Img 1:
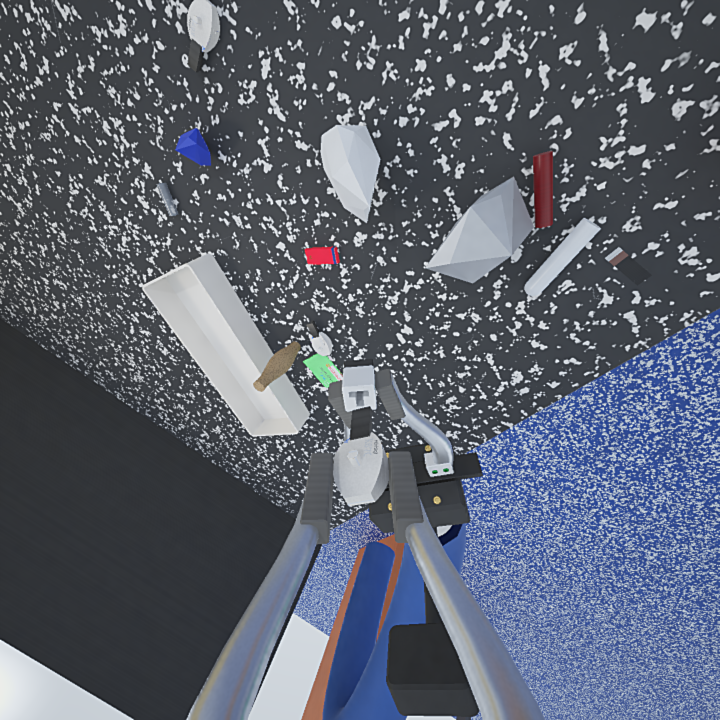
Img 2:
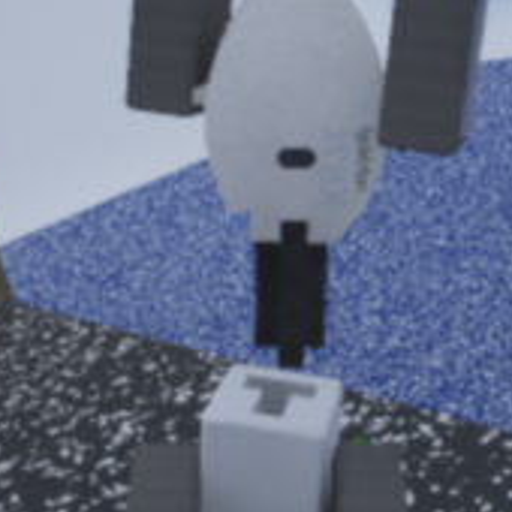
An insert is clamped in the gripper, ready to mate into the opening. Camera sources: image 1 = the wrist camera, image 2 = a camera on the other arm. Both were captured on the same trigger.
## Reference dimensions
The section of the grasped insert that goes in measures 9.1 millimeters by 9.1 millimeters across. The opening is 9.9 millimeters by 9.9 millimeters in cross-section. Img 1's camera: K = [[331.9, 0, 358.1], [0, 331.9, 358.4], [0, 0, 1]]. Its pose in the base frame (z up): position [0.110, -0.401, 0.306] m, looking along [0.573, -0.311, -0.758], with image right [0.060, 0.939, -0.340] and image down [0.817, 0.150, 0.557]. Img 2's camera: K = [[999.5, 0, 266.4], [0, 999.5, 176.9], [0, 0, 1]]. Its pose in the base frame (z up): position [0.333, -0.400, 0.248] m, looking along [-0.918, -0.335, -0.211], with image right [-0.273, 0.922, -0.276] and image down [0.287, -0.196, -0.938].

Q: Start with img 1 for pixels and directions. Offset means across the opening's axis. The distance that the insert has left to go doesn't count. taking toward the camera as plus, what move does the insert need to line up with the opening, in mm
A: +2.9 mm
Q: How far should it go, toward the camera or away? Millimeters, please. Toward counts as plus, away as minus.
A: +2.9 mm
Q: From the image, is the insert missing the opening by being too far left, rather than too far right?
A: No
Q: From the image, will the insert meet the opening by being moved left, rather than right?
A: Yes
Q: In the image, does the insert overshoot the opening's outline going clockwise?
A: No.
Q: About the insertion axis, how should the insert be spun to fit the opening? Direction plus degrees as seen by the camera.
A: CW 13.6°
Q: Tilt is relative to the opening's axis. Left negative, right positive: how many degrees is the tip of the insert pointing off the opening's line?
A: 2.3°
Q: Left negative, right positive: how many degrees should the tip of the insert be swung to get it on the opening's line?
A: -2.3°
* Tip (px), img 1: (364, 414)
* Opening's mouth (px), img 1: (359, 398)
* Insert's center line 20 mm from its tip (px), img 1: (362, 446)
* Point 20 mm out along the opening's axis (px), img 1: (359, 427)
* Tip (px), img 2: (289, 353)
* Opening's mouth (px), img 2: (275, 396)
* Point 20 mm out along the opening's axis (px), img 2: (283, 254)
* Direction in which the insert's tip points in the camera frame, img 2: [-0.02, 0.96, 0.26]
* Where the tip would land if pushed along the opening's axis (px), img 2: (285, 410)
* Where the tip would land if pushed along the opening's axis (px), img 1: (364, 403)
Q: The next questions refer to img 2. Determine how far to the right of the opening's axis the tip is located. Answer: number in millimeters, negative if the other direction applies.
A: 1.5
